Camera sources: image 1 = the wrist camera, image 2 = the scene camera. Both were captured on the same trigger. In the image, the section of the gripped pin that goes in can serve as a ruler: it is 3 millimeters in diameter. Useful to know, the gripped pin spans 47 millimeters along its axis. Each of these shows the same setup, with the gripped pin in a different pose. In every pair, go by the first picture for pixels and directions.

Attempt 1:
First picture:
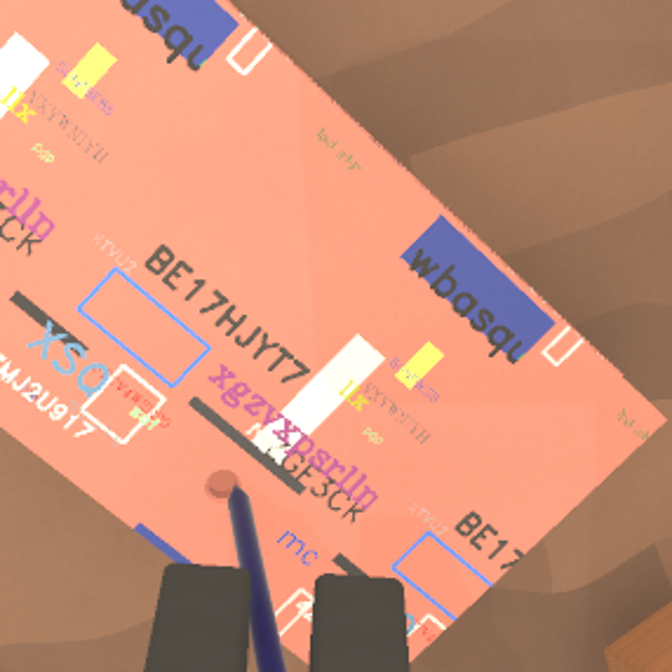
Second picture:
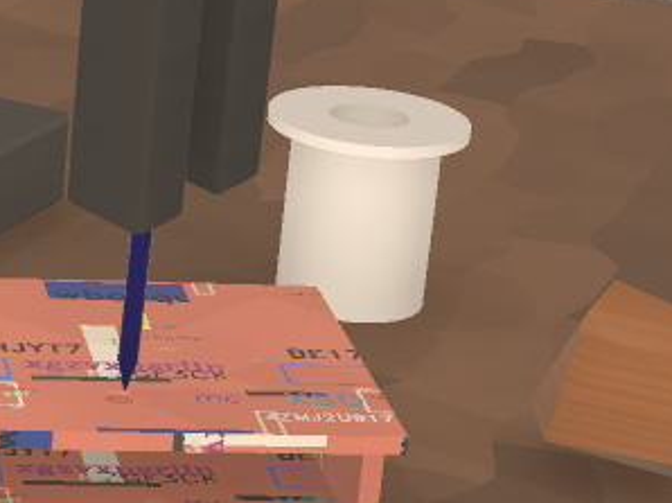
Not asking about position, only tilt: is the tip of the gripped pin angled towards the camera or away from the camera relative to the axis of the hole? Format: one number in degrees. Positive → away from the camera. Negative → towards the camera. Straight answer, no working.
-0.9
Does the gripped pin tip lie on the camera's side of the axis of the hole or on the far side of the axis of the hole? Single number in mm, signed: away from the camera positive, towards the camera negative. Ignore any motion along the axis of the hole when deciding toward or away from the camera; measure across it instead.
-0.1
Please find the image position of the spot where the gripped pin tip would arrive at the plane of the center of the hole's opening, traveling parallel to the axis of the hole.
[235, 484]
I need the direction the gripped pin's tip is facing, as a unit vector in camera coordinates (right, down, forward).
[-0.10, -0.33, 0.94]

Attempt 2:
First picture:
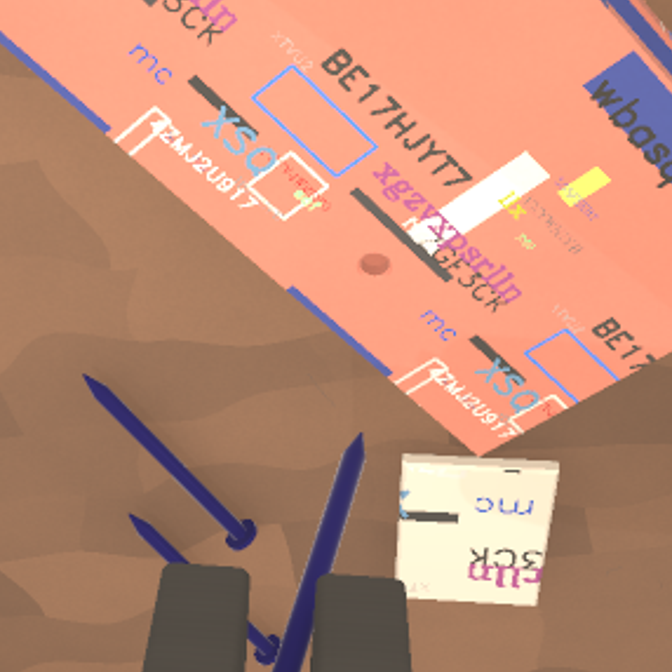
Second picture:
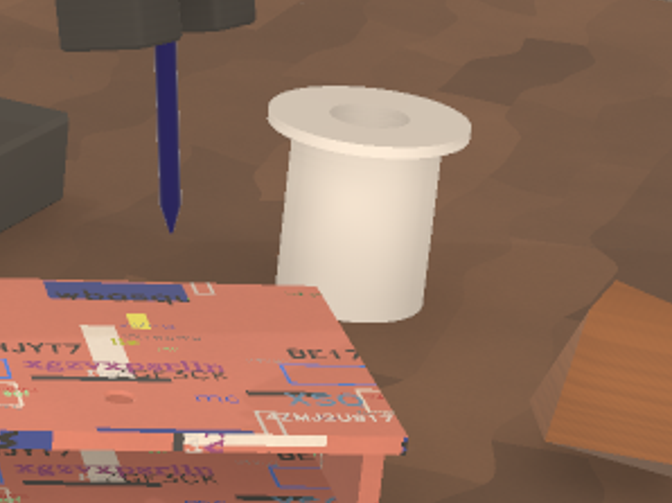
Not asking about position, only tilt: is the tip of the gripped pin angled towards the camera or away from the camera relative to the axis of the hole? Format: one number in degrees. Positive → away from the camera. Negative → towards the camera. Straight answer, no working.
1.2
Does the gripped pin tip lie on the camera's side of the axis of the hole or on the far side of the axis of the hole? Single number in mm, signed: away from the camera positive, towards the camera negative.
6.3
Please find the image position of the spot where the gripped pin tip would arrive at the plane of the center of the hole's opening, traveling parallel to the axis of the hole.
[368, 301]
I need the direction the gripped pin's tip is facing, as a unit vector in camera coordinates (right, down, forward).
[0.28, -0.60, 0.75]

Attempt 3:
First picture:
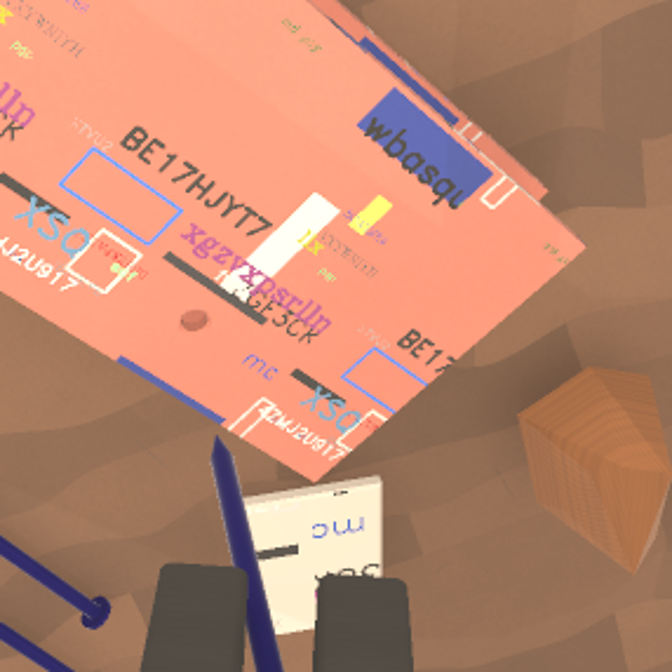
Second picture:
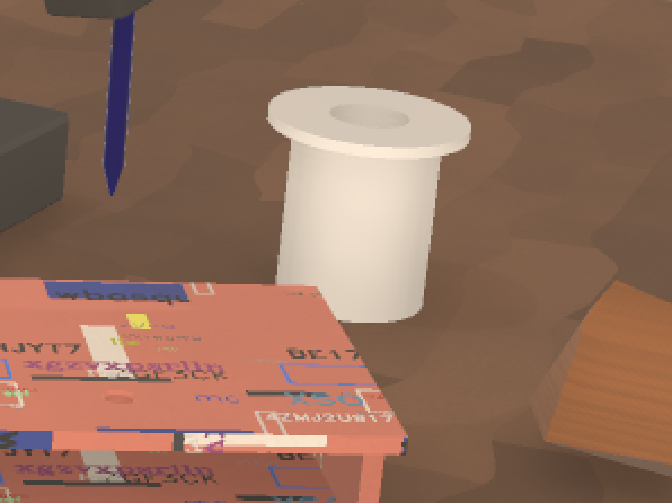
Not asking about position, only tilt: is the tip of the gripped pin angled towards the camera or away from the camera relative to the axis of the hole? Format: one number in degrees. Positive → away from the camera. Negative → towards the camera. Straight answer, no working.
1.0
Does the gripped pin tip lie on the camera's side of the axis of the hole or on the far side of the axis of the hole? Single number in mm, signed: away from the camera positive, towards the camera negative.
-3.6
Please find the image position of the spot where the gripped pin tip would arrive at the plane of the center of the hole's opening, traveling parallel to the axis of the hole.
[185, 304]
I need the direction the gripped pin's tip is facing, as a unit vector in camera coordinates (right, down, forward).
[-0.16, -0.57, 0.80]
